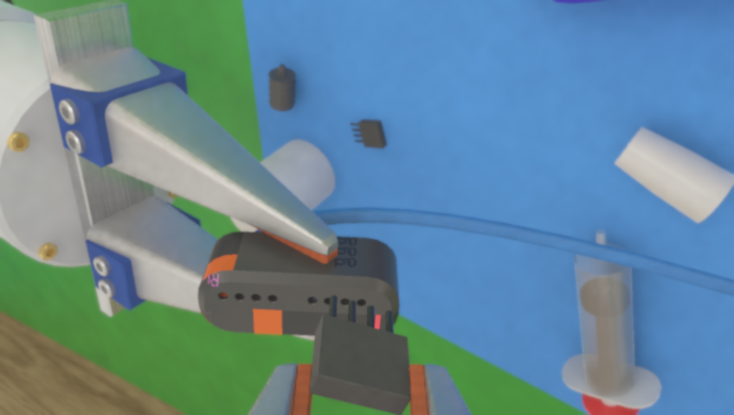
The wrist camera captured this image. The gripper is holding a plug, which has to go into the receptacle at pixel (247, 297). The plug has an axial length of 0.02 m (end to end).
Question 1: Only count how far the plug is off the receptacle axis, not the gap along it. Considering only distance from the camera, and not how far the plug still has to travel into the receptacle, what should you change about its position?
Move it farther from the camera
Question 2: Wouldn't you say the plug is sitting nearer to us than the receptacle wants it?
Yes
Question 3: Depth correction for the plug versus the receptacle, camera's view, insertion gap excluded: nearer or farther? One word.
farther
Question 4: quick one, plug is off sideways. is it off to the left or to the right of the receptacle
to the right
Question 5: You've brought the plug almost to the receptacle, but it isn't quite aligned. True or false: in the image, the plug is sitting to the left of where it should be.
False
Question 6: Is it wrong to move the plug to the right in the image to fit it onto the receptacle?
Yes
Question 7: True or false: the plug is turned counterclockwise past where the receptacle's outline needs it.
False
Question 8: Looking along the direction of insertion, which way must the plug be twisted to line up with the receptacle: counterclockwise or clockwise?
counterclockwise
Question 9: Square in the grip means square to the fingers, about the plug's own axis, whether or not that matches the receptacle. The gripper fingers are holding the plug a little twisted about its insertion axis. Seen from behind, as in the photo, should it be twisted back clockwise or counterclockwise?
Counterclockwise
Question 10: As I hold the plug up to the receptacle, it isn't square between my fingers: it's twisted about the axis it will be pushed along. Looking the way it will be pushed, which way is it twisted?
Clockwise
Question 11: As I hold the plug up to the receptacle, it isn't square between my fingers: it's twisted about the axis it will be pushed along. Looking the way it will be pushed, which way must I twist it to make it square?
Counterclockwise
